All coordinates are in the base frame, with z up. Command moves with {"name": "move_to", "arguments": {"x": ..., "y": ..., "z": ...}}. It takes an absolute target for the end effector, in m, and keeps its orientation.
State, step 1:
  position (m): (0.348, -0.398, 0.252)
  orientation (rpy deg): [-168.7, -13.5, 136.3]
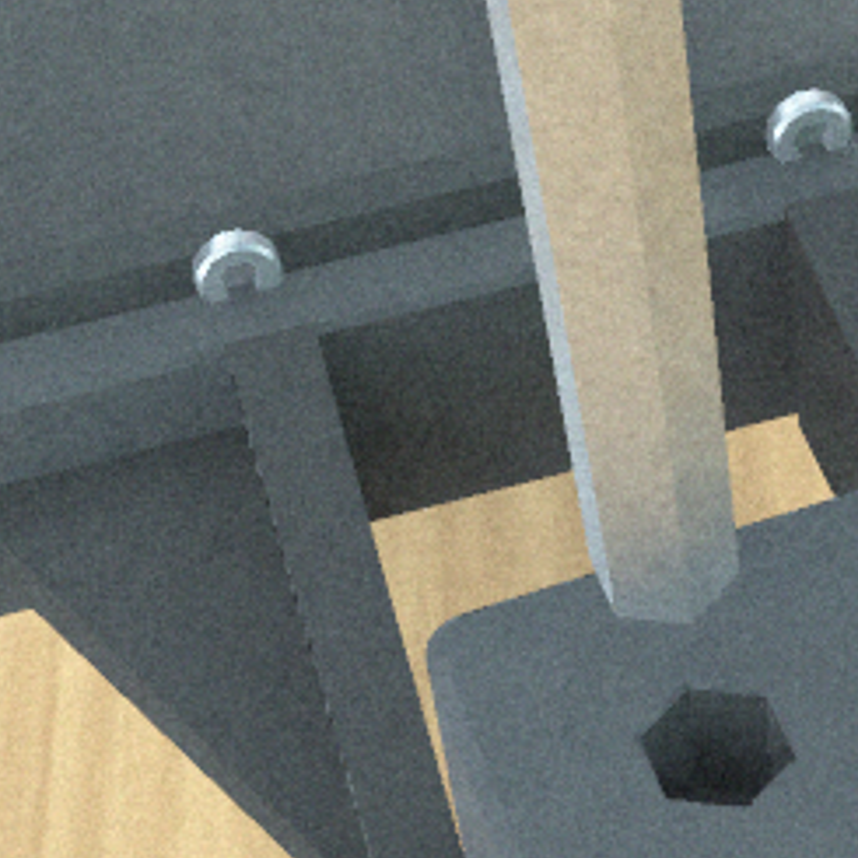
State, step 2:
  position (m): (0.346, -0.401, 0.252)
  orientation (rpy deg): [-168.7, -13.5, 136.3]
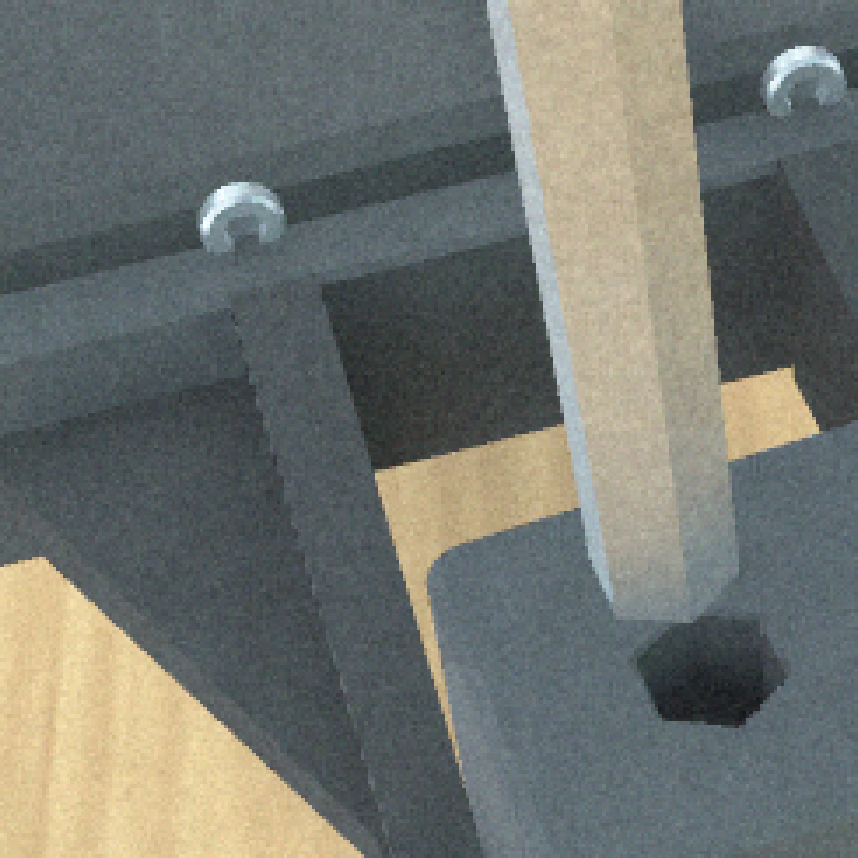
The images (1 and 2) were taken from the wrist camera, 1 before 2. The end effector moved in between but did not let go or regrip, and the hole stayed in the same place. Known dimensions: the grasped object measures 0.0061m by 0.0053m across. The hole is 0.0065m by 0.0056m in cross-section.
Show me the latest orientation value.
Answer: [-168.7, -13.5, 136.3]
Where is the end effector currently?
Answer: (0.346, -0.401, 0.252)
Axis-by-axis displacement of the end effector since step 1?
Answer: (-0.002, -0.003, 0.000)
